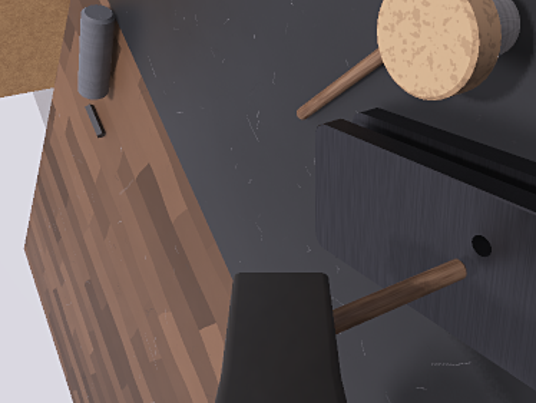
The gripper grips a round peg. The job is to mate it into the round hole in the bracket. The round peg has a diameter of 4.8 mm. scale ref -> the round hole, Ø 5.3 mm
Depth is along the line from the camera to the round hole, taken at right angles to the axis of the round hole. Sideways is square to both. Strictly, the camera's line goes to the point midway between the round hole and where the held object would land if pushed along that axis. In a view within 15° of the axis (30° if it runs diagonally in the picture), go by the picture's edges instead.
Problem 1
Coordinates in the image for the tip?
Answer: [462, 267]
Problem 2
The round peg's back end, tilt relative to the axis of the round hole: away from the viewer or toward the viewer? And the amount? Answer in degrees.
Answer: away, 12°
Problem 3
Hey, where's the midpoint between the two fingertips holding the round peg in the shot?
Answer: [280, 324]
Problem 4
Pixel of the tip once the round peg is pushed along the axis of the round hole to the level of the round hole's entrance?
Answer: [472, 261]
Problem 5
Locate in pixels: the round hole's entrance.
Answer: [481, 246]
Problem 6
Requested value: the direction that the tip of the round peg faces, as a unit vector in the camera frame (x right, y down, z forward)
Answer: [0.90, -0.23, 0.36]
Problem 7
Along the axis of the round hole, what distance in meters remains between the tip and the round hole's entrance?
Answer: 0.004 m
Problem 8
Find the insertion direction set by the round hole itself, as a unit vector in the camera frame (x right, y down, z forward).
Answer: [0.80, -0.20, 0.56]
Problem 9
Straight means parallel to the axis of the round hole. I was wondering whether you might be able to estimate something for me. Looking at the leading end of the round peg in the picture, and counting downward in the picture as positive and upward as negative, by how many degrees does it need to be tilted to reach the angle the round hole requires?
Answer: -6°
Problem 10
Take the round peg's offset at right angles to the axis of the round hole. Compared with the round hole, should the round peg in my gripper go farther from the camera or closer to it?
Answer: It should go closer to the camera.
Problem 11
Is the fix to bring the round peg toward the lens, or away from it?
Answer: Toward the lens, 5 mm.
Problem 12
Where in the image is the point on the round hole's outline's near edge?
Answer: [488, 241]
